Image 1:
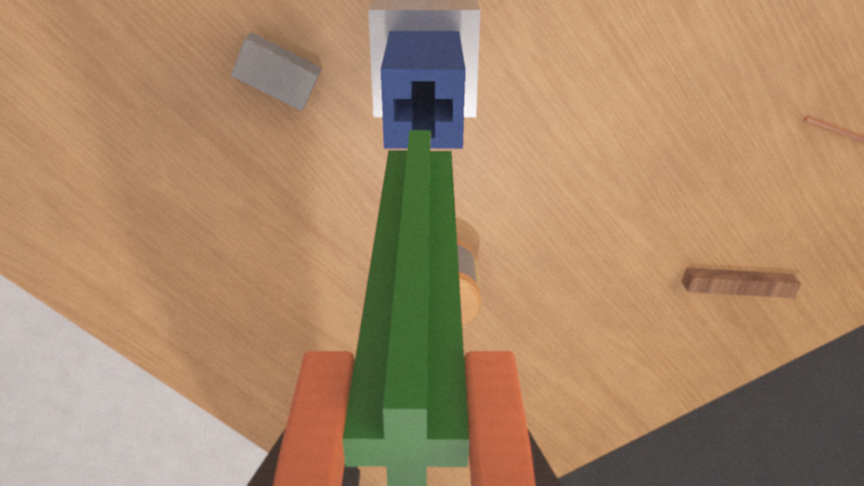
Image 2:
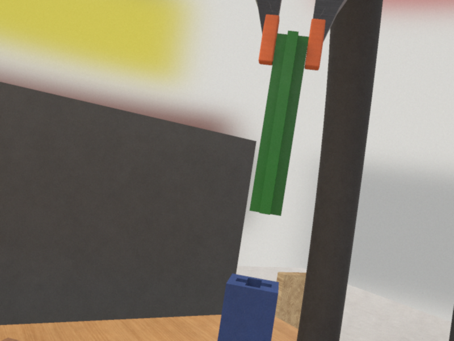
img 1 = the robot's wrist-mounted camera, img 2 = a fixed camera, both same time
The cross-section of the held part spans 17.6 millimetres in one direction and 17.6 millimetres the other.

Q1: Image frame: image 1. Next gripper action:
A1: It's lined up and straight, so slide it straight in.
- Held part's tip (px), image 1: (420, 160)
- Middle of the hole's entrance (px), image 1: (423, 110)
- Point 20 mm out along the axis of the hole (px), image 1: (422, 133)
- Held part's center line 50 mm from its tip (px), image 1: (415, 257)
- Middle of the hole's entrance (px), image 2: (253, 282)
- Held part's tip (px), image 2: (265, 213)
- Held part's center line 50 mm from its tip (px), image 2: (279, 124)
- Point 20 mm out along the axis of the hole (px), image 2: (259, 246)
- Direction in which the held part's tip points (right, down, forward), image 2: [-0.16, 0.99, -0.02]
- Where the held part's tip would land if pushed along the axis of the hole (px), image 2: (254, 282)
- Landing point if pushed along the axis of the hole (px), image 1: (421, 111)
